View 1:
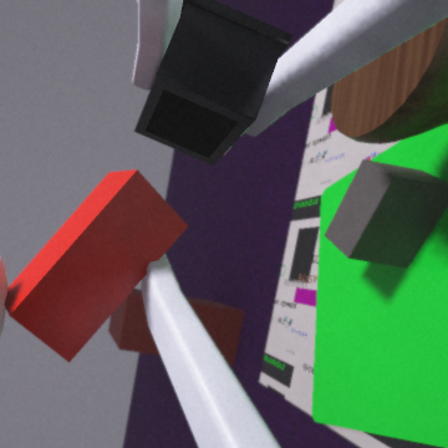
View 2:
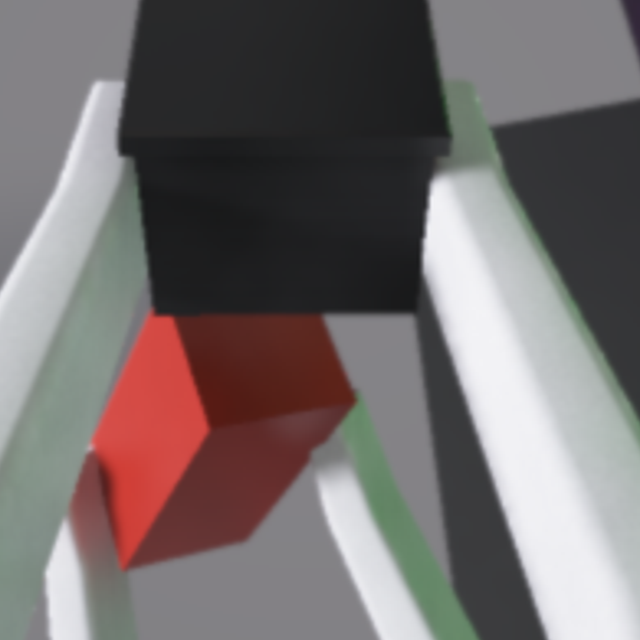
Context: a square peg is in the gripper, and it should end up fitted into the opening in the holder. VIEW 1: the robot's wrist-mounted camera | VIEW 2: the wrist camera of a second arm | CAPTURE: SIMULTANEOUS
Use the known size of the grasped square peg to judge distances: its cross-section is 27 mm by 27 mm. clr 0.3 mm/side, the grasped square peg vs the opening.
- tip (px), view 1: (146, 197)
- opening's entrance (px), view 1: (188, 126)
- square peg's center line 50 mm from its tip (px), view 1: (56, 301)
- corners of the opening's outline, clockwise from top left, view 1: (163, 89), (239, 122), (208, 158), (145, 130)
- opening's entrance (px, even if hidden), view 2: (285, 225)
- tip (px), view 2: (259, 343)
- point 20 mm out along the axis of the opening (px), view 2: (285, 315)
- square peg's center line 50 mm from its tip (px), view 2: (183, 468)
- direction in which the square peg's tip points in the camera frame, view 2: [0.34, -0.60, -0.72]
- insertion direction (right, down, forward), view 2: [0.01, -0.74, -0.67]
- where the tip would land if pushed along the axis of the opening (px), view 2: (256, 212)
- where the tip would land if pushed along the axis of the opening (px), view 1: (175, 126)
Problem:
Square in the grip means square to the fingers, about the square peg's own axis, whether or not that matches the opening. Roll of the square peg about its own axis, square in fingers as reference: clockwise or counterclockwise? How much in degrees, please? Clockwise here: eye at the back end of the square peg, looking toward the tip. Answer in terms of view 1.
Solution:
clockwise, 21°
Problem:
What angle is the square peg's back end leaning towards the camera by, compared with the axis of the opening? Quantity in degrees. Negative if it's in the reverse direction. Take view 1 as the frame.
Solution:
-6
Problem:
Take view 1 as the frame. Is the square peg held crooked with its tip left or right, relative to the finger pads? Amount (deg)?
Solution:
right, 43°
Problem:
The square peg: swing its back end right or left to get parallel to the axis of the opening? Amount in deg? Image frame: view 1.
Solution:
right, 20°
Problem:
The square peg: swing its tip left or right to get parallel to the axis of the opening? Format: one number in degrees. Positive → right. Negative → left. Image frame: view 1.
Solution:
-20
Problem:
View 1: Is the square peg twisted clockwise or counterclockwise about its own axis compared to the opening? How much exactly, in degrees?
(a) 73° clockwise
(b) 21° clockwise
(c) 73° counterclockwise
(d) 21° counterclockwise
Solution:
b
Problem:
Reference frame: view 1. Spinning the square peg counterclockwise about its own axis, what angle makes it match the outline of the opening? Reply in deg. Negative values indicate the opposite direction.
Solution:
+21
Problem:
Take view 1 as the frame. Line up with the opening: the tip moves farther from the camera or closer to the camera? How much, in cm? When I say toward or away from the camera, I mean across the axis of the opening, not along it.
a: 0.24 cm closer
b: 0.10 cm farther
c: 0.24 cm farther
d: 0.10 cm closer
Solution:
a
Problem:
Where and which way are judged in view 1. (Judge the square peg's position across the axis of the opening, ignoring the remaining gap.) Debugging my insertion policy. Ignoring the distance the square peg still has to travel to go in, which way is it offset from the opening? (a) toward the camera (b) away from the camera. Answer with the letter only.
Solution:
b
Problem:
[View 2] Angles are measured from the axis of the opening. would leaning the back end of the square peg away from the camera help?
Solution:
no
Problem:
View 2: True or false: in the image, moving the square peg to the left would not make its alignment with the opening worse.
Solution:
False
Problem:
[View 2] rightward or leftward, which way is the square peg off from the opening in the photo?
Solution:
leftward
